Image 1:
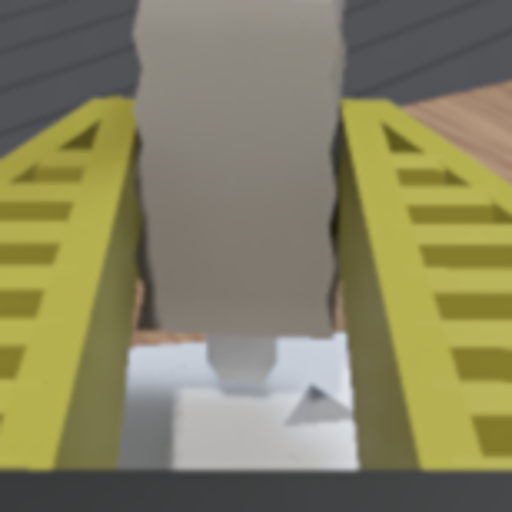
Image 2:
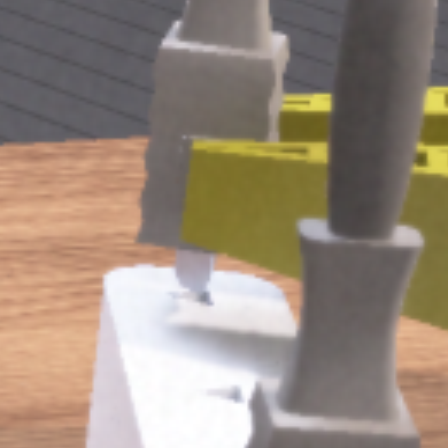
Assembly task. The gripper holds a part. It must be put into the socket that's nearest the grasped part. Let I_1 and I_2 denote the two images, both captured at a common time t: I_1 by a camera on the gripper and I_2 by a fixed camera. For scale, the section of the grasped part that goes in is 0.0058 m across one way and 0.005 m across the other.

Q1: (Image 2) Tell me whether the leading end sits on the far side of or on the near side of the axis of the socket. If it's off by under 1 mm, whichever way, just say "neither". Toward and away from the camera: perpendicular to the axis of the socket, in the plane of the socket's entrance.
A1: near side
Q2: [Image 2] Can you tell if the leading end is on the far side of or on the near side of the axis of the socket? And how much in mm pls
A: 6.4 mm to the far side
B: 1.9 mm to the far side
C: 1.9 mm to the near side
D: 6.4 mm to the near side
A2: D
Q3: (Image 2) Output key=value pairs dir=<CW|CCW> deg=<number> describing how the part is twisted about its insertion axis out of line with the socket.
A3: dir=CW deg=14
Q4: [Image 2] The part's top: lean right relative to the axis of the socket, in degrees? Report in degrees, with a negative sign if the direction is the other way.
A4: -1
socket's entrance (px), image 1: [320, 409]
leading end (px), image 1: [243, 376]
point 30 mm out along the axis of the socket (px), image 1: [326, 61]
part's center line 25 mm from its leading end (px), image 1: [245, 84]
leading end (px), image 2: [197, 290]
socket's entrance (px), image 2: [195, 296]
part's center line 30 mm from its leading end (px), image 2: [220, 72]
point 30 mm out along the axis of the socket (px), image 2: [221, 82]
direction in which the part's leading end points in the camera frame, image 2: [-0.05, 0.94, 0.33]
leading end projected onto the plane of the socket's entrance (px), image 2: [194, 311]
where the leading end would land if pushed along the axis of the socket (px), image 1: [242, 409]
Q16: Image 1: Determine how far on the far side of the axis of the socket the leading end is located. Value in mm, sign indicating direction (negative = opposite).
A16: -0.3
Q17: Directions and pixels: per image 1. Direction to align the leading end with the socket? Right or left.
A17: right
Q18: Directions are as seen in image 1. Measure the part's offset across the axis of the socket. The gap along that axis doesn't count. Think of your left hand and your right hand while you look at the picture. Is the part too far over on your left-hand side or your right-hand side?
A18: It's too far over on the left-hand side.
